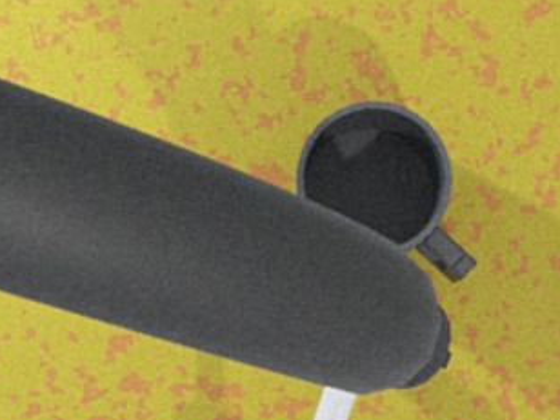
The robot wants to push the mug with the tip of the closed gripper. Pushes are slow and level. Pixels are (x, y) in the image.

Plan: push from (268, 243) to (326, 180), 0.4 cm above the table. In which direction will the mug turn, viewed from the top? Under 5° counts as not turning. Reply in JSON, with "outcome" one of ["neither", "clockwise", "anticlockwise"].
{"outcome": "clockwise"}
